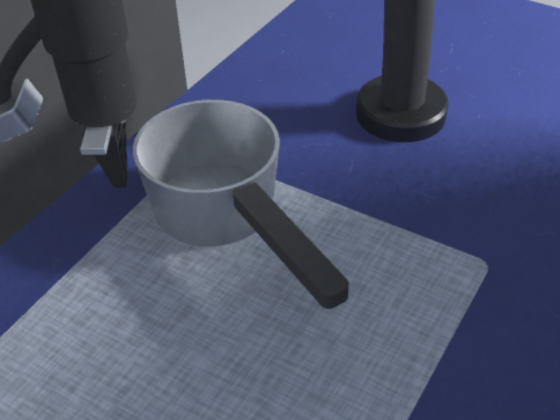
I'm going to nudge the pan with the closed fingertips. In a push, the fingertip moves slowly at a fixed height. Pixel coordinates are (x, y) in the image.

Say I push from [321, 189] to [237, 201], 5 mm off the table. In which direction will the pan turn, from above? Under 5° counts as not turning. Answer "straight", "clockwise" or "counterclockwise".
straight
